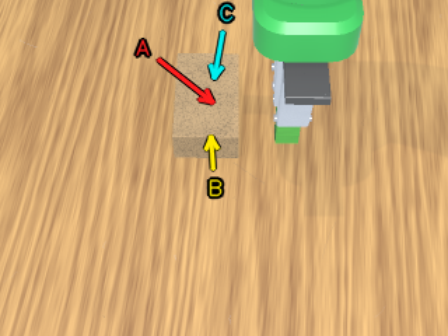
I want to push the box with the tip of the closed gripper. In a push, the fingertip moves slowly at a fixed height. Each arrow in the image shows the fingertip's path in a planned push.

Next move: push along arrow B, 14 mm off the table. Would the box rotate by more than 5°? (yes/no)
no
